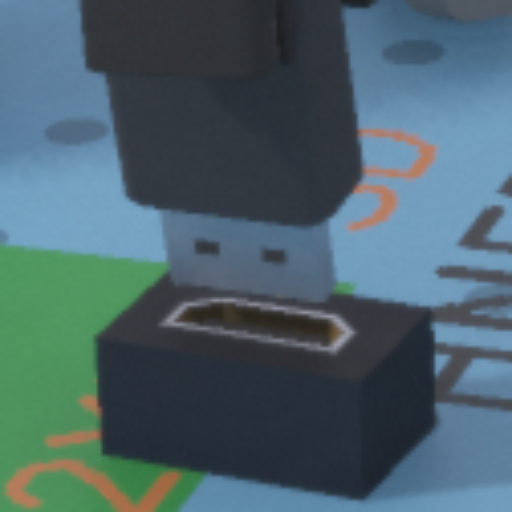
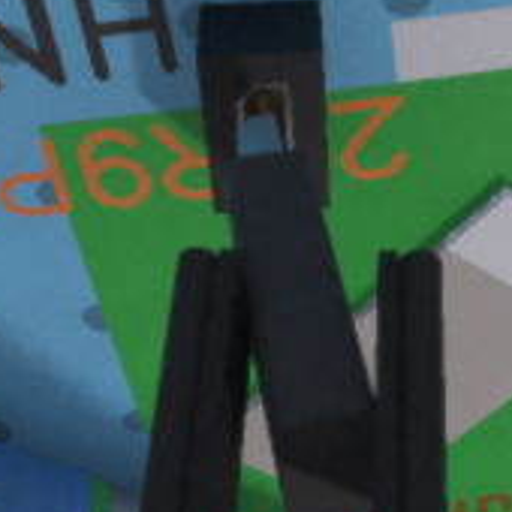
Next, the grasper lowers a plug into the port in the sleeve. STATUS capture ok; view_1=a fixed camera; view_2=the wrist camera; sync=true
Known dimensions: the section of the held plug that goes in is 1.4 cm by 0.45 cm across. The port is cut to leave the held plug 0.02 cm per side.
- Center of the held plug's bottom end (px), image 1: (258, 280)
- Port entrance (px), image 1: (263, 322)
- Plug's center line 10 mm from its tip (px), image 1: (243, 179)
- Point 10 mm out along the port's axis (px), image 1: (258, 214)
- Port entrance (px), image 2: (266, 136)
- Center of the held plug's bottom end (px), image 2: (258, 160)
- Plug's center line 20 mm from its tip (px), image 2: (286, 281)
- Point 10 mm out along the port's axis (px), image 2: (266, 192)
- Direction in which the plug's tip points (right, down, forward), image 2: [-0.23, -0.54, 0.81]
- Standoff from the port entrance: 3 mm
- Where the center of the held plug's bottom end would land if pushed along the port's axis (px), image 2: (258, 142)
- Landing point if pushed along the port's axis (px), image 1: (259, 316)
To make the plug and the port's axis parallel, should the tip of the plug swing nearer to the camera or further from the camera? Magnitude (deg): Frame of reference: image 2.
Further, 0.9°
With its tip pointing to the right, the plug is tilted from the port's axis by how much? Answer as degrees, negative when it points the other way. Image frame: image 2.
-8.4
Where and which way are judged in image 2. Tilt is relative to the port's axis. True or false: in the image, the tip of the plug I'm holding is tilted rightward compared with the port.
False
